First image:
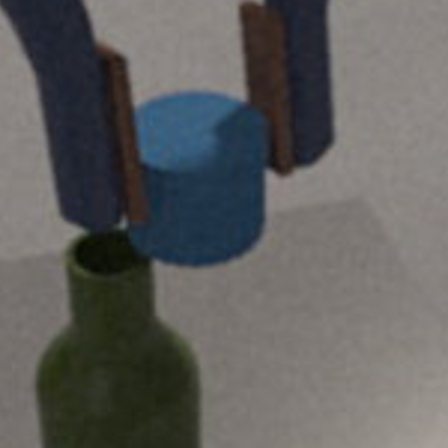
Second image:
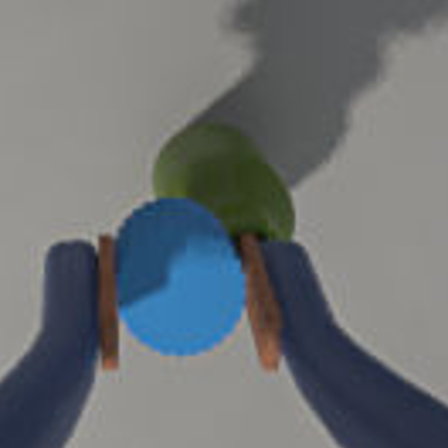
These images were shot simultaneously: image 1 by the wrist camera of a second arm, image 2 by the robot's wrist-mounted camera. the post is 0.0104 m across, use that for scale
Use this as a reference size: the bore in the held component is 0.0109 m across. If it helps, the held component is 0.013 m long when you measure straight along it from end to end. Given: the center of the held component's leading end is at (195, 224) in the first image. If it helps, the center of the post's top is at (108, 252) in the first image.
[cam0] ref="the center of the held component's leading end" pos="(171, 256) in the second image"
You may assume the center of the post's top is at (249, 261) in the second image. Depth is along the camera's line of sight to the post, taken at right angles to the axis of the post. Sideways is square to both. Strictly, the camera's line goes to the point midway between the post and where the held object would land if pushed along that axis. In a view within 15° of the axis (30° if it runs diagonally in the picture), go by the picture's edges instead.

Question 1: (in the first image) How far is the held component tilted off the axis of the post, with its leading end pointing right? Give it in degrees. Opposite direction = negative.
0
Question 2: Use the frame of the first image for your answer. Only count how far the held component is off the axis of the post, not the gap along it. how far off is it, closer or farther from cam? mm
farther, 3.6 mm
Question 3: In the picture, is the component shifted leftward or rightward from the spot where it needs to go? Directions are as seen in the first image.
It's shifted rightward.
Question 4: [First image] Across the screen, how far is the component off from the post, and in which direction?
10.3 mm to the right
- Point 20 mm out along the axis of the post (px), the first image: (98, 107)
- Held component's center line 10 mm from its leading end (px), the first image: (194, 154)
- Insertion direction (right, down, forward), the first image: [0.02, 0.77, 0.64]
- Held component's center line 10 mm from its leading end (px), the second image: (178, 282)
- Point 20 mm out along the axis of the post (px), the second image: (276, 316)
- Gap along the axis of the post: 0.8 mm
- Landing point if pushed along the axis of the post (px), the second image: (170, 254)
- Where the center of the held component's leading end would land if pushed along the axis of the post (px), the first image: (195, 229)
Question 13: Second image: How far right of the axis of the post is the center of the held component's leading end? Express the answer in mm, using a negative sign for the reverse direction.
-9.8
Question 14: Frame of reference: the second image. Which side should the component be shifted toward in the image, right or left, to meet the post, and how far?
Right, 9.8 mm
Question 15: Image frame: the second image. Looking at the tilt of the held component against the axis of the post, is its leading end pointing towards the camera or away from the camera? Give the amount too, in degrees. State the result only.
0 degrees
